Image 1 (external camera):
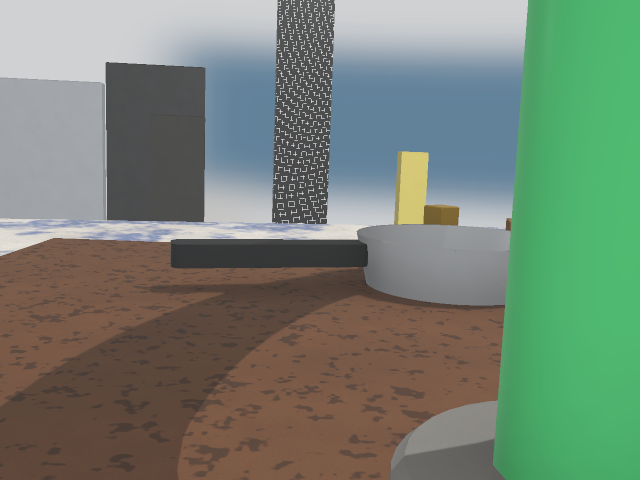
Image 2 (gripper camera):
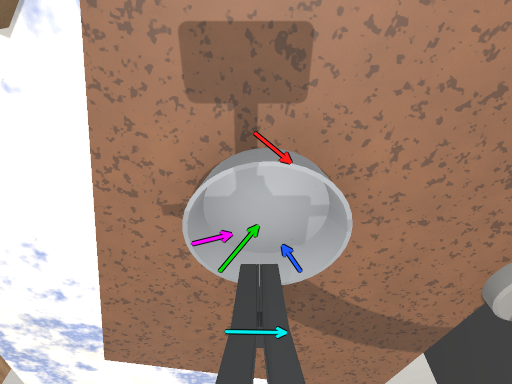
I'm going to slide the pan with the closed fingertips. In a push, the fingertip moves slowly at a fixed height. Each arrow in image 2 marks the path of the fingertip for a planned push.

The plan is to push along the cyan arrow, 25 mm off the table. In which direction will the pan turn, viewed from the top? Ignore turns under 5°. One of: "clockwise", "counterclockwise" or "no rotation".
counterclockwise
